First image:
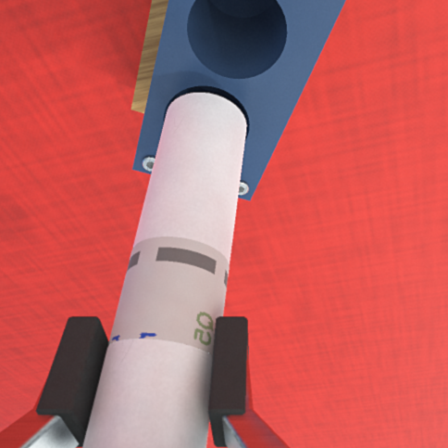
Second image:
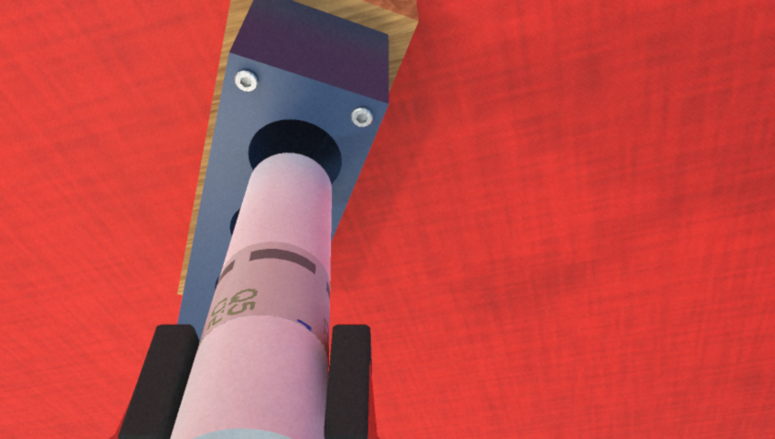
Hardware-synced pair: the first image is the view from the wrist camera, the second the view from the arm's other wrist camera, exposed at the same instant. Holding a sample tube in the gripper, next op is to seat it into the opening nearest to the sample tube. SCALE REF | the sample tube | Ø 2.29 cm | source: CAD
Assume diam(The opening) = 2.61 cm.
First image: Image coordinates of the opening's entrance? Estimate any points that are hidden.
(206, 124)
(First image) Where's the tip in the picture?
(207, 120)
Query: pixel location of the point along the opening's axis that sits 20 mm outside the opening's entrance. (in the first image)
(200, 166)
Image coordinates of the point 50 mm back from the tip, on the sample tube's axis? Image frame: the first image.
(177, 279)
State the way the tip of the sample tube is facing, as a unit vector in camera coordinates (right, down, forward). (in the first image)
[0.08, -0.85, 0.52]
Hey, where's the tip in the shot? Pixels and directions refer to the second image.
(290, 189)
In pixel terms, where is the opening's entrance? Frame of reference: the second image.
(295, 159)
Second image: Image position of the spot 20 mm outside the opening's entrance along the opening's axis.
(285, 205)
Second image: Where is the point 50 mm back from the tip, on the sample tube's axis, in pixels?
(273, 301)
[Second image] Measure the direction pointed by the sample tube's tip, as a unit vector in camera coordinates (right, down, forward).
[-0.08, -0.50, 0.86]
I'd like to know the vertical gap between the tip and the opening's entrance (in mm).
6 mm
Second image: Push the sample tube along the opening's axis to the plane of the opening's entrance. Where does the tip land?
(293, 175)
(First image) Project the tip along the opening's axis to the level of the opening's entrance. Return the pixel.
(208, 108)
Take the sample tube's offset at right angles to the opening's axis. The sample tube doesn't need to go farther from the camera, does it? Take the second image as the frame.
No, it doesn't.
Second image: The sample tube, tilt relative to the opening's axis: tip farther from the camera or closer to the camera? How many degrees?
Farther, 13 degrees
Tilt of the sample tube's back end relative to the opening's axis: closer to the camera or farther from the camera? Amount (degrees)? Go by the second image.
Closer, 13 degrees
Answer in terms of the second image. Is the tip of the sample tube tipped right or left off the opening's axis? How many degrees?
Left, 1 degree
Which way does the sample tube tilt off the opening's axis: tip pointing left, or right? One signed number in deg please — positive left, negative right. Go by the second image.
1
